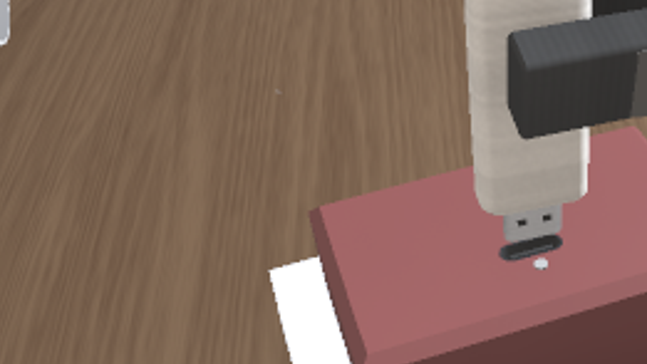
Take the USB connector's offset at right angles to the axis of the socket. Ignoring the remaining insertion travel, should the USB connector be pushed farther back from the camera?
Yes.
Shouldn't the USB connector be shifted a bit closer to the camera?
No
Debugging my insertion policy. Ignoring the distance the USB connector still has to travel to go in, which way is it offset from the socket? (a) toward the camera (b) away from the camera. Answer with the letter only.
a
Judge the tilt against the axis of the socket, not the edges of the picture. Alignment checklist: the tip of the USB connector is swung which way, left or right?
left
